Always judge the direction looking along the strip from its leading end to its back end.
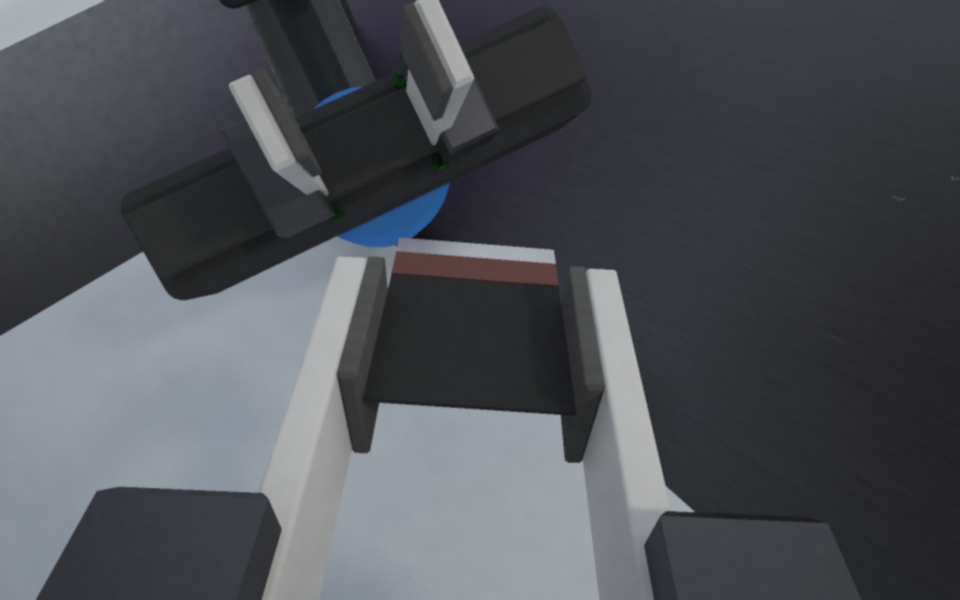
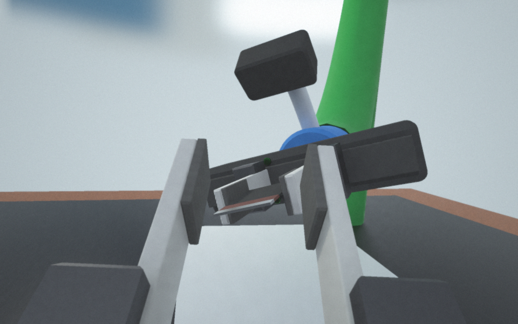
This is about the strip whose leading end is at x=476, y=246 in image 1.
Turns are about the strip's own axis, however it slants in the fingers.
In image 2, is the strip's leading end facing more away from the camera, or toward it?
toward
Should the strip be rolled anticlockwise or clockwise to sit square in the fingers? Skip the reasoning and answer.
clockwise
